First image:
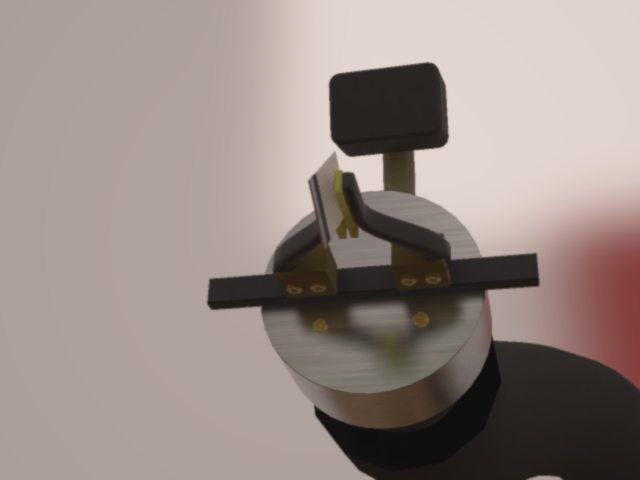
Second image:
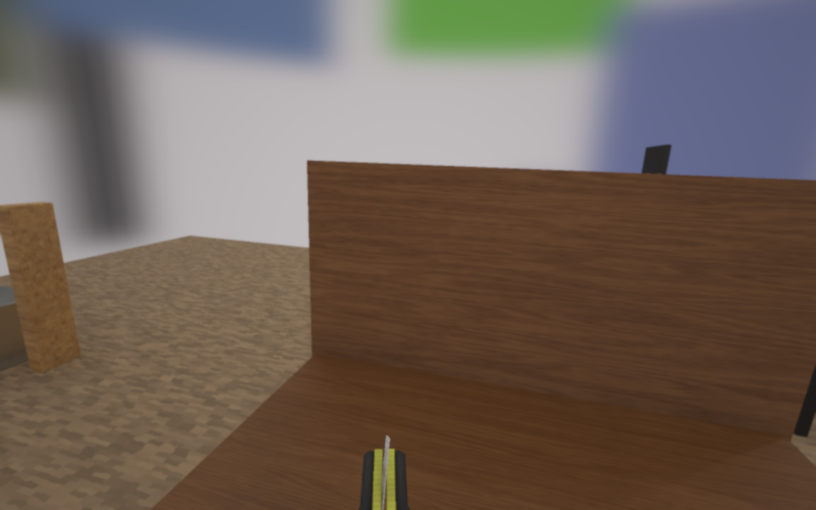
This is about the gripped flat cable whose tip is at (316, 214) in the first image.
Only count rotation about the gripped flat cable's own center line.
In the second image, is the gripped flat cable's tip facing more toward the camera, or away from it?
away
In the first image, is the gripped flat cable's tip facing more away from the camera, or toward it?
toward
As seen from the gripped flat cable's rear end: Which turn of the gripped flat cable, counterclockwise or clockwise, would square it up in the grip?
counterclockwise
